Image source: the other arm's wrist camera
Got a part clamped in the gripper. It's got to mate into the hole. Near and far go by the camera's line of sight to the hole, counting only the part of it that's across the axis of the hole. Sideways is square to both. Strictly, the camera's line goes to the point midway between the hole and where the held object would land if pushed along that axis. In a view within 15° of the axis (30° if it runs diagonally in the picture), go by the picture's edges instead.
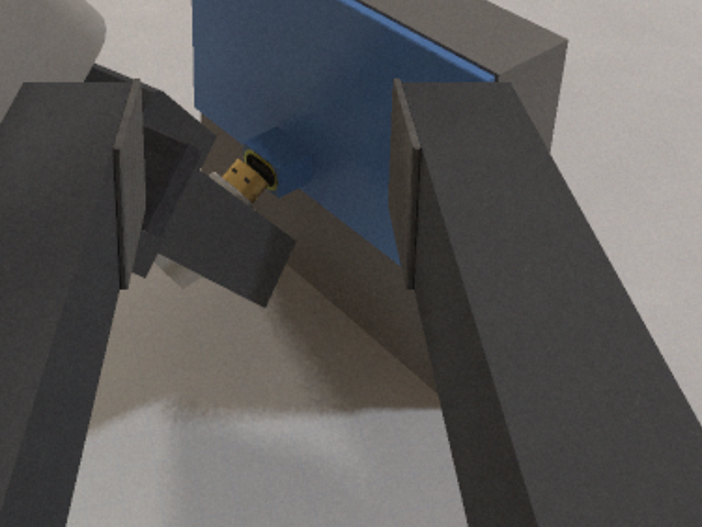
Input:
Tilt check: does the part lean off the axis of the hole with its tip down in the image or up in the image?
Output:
Up

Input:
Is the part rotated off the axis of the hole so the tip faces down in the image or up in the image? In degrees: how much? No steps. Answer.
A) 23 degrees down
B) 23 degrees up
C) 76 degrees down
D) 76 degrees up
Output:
B

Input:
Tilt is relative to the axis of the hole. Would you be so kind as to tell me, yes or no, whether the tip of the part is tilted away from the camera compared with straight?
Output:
No

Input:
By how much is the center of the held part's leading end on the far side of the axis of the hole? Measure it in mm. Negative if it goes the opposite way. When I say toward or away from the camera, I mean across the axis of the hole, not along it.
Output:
+0.7
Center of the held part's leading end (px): (253, 171)
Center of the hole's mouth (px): (260, 170)
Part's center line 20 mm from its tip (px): (203, 228)
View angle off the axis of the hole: 60 degrees
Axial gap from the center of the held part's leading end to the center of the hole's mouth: 1.7 mm
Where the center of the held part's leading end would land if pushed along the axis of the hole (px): (258, 168)
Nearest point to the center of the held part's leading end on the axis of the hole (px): (255, 172)
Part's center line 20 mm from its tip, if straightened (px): (193, 200)
